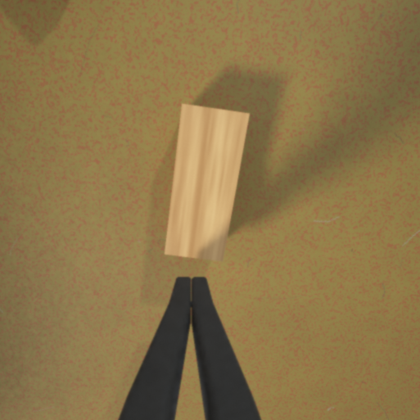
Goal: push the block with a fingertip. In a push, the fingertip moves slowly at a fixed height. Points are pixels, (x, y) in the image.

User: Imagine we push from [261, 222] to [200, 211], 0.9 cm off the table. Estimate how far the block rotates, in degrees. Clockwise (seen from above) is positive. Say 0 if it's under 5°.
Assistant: 30
